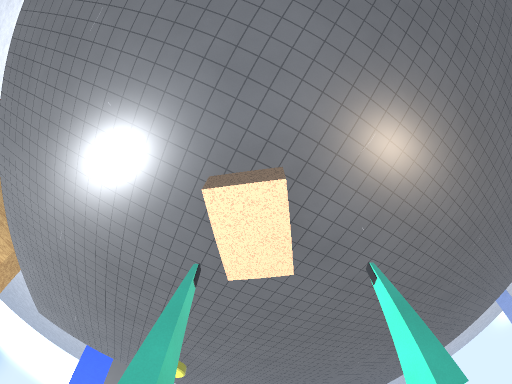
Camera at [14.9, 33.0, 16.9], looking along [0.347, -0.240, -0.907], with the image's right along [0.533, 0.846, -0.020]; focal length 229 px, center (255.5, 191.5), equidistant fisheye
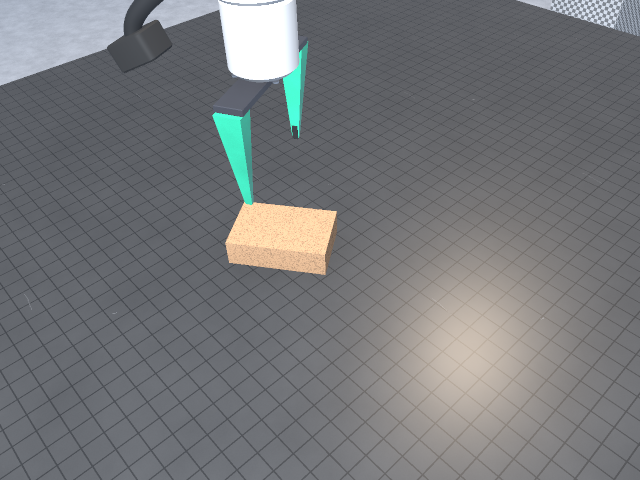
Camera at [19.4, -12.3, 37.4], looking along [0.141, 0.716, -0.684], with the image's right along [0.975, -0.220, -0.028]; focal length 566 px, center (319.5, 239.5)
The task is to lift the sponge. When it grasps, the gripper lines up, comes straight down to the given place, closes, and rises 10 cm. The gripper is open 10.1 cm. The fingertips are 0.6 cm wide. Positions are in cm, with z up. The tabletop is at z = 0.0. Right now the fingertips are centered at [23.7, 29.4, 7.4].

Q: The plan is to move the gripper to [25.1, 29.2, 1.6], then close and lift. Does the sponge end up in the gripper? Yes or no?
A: No

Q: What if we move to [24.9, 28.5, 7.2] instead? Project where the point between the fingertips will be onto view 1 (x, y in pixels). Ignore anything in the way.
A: [283, 283]

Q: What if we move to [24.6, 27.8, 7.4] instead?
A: [271, 288]

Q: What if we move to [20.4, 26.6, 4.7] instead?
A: [220, 225]

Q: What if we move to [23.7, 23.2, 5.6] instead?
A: [209, 282]

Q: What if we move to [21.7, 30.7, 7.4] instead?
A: [292, 236]

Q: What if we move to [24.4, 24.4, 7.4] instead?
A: [226, 302]
